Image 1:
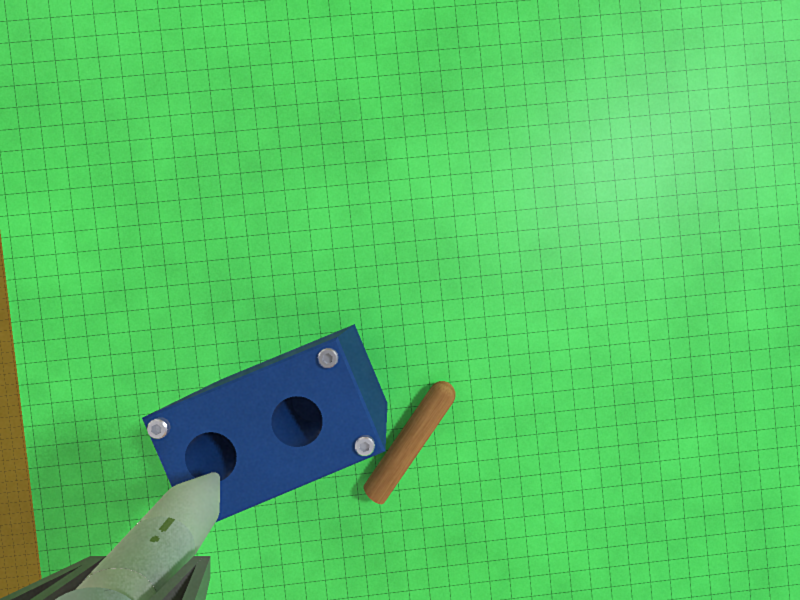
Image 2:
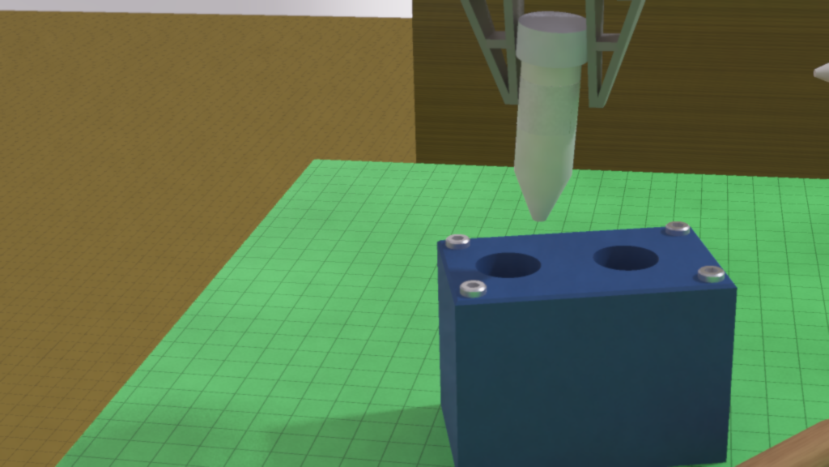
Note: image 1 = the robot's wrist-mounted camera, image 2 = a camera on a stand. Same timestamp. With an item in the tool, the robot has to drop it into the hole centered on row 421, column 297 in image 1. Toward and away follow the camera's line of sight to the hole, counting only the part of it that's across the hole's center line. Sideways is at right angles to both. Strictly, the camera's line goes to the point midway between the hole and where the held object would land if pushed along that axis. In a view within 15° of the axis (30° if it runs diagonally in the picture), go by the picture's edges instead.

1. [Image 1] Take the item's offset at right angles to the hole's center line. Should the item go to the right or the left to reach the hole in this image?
The right

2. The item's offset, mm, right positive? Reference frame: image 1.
-8 mm

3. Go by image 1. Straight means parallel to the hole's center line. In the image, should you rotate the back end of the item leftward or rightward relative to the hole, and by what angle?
Leftward, 5°

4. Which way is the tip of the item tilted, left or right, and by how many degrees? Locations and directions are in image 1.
Left, 5 degrees

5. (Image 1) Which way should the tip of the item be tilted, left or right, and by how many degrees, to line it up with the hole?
Right, 5 degrees

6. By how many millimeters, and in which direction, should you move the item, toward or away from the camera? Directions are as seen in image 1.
23 mm toward the camera
